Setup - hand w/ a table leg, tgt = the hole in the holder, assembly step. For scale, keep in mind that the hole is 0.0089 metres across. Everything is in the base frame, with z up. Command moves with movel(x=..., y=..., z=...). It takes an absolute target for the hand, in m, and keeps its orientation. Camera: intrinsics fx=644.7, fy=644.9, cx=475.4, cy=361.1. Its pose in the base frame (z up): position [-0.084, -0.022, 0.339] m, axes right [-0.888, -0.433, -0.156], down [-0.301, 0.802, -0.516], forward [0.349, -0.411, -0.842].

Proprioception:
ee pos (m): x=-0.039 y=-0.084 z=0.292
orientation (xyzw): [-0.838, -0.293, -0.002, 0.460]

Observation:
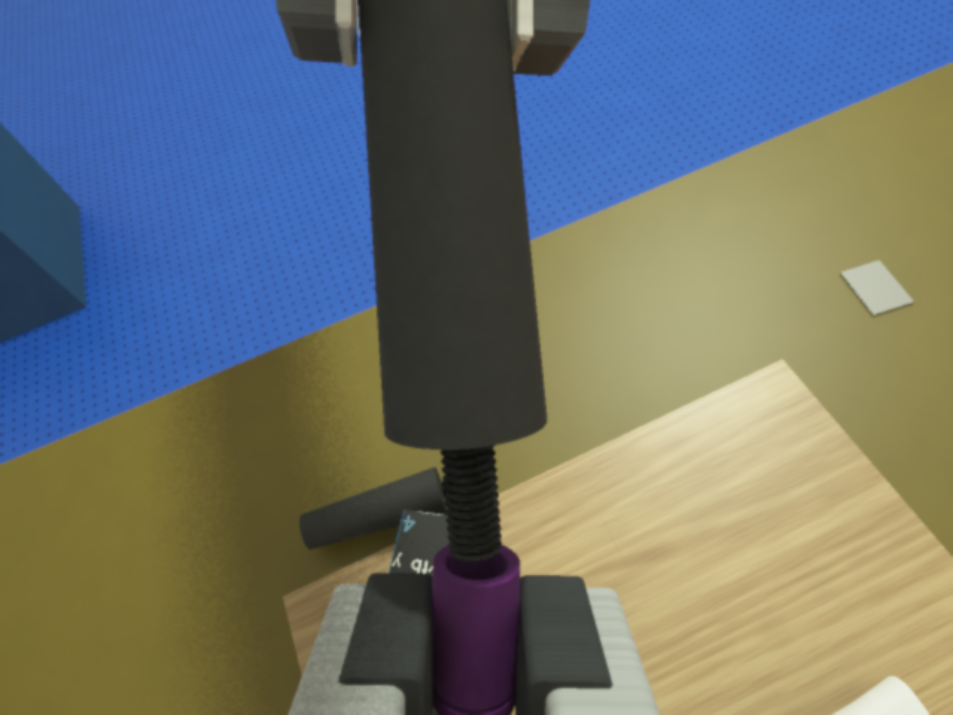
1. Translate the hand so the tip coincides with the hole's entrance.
movel(x=-0.040, y=-0.083, z=0.290)
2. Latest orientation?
[-0.838, -0.293, -0.002, 0.460]
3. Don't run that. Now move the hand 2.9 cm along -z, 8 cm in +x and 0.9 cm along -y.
movel(x=0.041, y=-0.093, z=0.263)
